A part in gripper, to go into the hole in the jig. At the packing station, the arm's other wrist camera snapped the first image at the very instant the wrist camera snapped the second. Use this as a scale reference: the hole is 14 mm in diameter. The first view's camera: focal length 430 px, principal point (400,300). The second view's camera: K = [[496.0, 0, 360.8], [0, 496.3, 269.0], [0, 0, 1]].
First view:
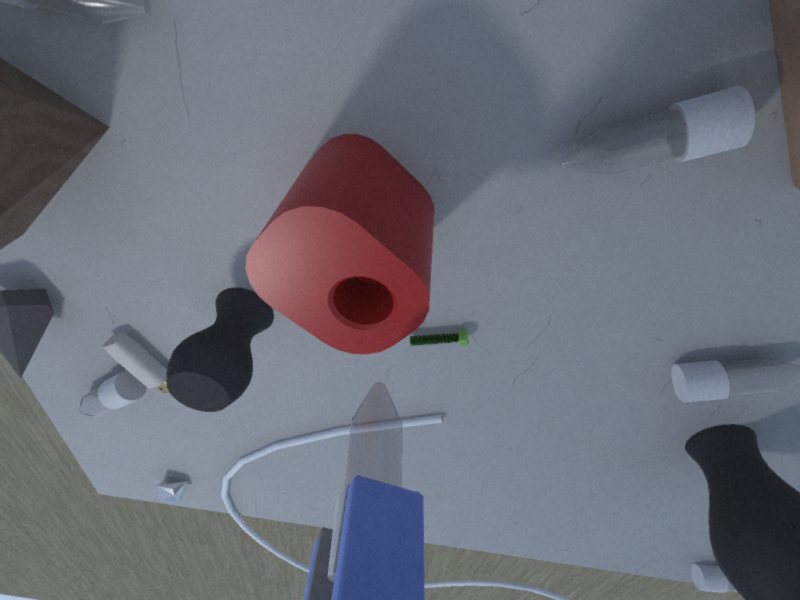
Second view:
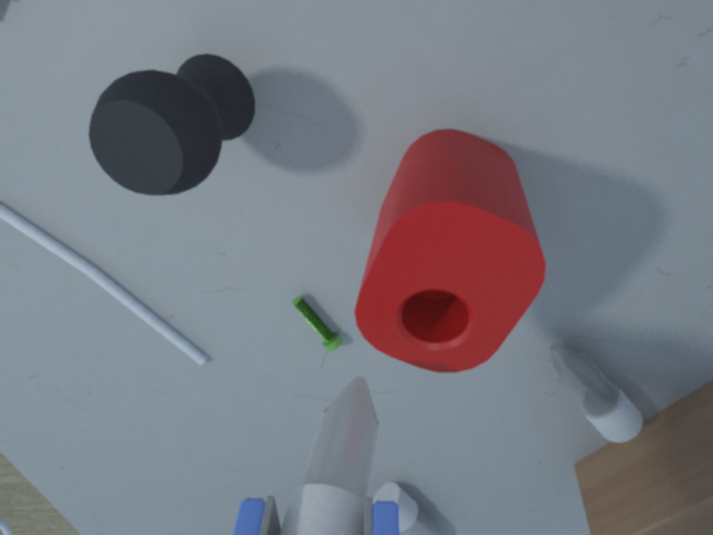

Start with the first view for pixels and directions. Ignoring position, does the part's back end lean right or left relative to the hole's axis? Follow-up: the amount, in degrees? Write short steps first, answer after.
Leading end at (379,385)
20 mm back along its center line: (374,467)
If it were straight, that would be at (366,463)
The difference has a component of 8.4 px right
At about 4.96 px/mm, that's 8.4 / 4.96 = 1.7 mm
Its back end leans asin(1.7 / 20) = 5° that way, so its leading end points left
Final answer: right, 5°
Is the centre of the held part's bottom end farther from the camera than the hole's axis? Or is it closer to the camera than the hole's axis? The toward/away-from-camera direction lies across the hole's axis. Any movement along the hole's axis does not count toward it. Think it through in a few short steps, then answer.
The first view: leading end at (379,385), hole at (362,304)
The second view: leading end at (360,380), hole at (434,320)
Let g be the gap along the axis, d the offset away from the first view's camera, and s the offset to the right in the first view
s ≈ 7.3 mm
In the first view it looks 17.7 mm out along the axis: 0.65 g + 0.76 d - 0.04 s = 17.7
In the second view it looks -14.9 mm across the axis (right is positive): -0.98 d + 0.19 s = -14.9
Solving: g = 8.2 mm, d = 16.6 mm
Final answer: farther
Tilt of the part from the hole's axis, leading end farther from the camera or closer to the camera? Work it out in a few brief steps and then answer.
If it were straight, the part would be seen about 51° from end-on
It's seen about 55° from end-on
Its back end leans 55 - 51 = 4° farther from the camera, so its leading end points closer to the camera
Final answer: closer
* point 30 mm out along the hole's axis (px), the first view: (335,414)
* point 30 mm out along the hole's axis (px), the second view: (430,440)
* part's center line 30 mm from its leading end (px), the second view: (325,526)
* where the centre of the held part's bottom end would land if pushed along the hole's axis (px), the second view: (365,353)
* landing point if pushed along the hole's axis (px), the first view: (383,359)
